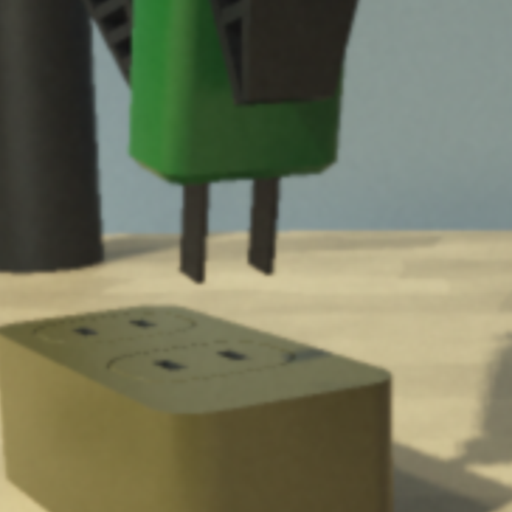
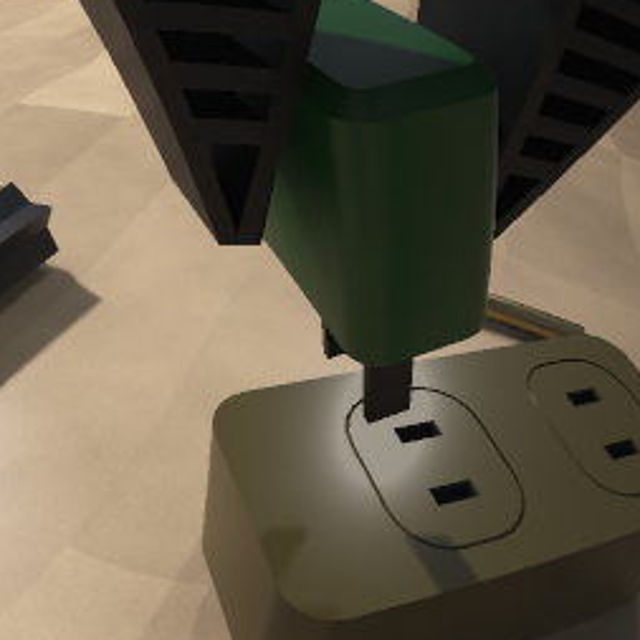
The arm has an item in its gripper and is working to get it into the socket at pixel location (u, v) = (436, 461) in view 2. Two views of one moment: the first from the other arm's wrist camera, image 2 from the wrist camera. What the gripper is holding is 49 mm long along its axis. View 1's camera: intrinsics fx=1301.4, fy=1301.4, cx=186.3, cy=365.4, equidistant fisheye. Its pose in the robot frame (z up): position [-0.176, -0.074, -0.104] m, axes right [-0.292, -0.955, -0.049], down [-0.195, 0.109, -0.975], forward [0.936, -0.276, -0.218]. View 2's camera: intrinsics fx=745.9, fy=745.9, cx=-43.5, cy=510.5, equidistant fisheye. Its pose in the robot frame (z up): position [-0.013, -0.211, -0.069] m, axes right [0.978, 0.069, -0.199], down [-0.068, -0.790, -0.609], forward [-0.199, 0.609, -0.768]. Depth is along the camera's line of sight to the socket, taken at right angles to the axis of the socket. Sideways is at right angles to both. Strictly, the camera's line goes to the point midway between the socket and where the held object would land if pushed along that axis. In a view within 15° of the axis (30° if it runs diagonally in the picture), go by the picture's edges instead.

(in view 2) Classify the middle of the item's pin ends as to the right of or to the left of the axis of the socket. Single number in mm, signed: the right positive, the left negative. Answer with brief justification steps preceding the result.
Bottom at [365, 381], socket at [436, 461]
Gap along the axis ≈ 17.5 mm
Pushed straight in, it lands at [342, 467]
Its miss has a component of 86.4 px to the left
Scale that way ≈ 6.31 px/mm
Offset = 86.4 / 6.31 = 13.7 mm
Final answer: -13.7
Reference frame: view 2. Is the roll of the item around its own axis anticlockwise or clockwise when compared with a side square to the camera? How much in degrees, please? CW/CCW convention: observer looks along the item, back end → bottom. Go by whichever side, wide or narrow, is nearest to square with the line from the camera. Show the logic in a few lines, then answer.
Across its bottom, its midline runs from [345, 388] to [385, 374]
Square to the camera, that would run from [343, 380] to [388, 382]
So it's rolled about 27° anticlockwise
Final answer: 27 degrees anticlockwise
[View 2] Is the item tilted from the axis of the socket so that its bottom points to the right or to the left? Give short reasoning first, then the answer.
Bottom at [365, 381]
30 mm back along its center line: [358, 191]
If it were straight, that would be at [405, 182]
The difference has a component of 41.1 px to the left
At about 9.02 px/mm, that's 41.1 / 9.02 = 4.6 mm
Its back end leans asin(4.6 / 30) = 9° that way, so its bottom points to the right
Final answer: right
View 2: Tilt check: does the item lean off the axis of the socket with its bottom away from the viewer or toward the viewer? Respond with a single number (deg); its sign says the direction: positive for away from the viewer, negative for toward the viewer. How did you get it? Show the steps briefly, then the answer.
If it were straight, the item would be seen about 50° from end-on
It's seen about 43° from end-on
Its back end leans 50 - 43 = 7° toward the viewer, so its bottom points away from the viewer
Final answer: 7
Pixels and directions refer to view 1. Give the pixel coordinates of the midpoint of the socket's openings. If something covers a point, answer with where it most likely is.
[201, 360]
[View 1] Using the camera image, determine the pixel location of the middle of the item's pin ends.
[226, 274]
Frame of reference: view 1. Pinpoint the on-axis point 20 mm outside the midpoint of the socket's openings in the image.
[196, 248]
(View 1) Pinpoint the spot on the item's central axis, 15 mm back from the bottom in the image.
[231, 186]
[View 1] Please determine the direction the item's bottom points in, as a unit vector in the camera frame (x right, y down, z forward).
[-0.05, 0.92, 0.39]
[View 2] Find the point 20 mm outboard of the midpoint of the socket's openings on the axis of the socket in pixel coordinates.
[472, 364]
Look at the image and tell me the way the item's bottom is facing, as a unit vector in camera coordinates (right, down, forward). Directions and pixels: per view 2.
[0.40, 0.55, 0.73]
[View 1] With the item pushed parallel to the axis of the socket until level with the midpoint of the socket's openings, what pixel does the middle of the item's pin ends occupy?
[231, 378]
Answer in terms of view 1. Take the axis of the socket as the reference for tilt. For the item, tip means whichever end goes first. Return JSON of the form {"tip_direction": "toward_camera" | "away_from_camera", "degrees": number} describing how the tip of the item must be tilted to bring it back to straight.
{"tip_direction": "toward_camera", "degrees": 11}
